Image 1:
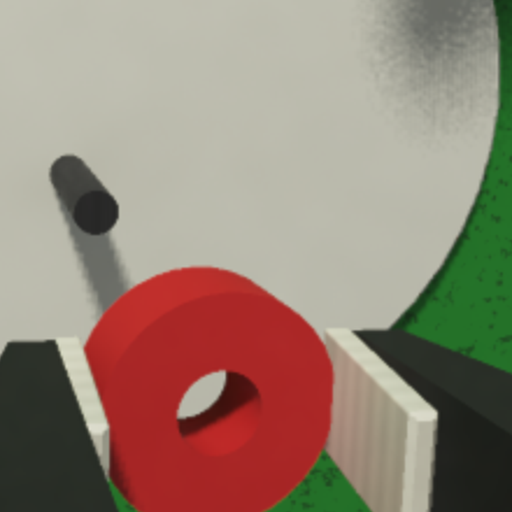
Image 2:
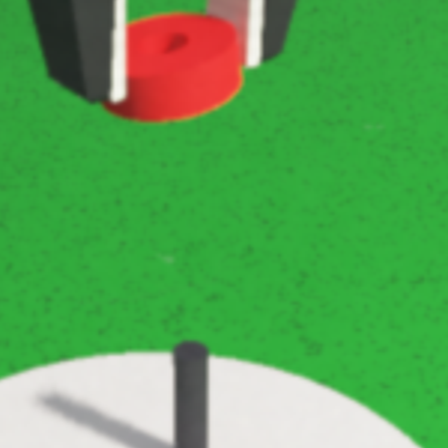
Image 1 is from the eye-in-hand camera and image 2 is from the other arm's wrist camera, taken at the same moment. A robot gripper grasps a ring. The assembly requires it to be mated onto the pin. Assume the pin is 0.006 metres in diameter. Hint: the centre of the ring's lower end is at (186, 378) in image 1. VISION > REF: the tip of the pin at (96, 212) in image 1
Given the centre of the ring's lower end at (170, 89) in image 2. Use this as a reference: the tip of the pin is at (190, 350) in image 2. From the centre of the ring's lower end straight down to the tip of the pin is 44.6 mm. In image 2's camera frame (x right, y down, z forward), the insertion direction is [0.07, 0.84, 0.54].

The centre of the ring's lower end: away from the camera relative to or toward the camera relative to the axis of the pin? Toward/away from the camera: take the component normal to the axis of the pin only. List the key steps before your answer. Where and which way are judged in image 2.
Image 2: leading end at (170, 89), pin at (190, 350)
Image 1: leading end at (186, 378), pin at (96, 212)
Let g be the gap along the axis, d the offset away from image 2's camera, and s the offset to the right in image 2
s ≈ -2.6 mm
In image 2 it looks 38.6 mm out along the axis: 0.83 g + 0.56 d = 38.6
In image 1 it looks -2.0 mm across the axis (right is positive): -0.93 d - 0.36 s = -2.0
Solving: g = 44.4 mm, d = 3.2 mm
So: Away

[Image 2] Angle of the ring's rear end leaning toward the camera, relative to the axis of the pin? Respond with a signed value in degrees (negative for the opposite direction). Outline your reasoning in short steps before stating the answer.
If it were straight, the ring would be seen about 68° from end-on
It's seen about 65° from end-on
Its rear end leans 68 - 65 = 3° toward the camera, so its leading end points away from the camera
So: 3

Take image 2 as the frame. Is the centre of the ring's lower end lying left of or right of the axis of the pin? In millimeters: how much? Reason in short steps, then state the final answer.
Leading end at (170, 89), pin at (190, 350)
Gap along the axis ≈ 44.6 mm
Pushed straight on, it lands at (174, 340)
Its miss has a component of 15.5 px left
Scale that way ≈ 6.02 px/mm
Offset = 15.5 / 6.02 = 2.6 mm
So: Left, 2.6 mm

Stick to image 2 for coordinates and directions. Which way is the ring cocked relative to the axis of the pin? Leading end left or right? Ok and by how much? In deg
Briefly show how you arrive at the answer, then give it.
Leading end at (170, 89)
10 mm back along its center line: (161, 25)
If it were straight, that would be at (168, 23)
The difference has a component of 7.5 px left
At about 7.02 px/mm, that's 7.5 / 7.02 = 1.1 mm
Its rear end leans asin(1.1 / 10) = 6° that way, so its leading end points right
So: Right, 6°

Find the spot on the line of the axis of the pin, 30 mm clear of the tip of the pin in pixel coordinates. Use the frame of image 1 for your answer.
(147, 284)

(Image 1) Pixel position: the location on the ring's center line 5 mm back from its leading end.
(209, 401)

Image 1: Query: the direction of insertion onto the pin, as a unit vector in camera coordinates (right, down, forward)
[-0.10, -0.20, 0.97]

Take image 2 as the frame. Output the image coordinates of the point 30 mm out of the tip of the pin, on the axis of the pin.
(188, 187)

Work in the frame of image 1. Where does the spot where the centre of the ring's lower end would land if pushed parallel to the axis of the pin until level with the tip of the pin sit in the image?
(98, 242)
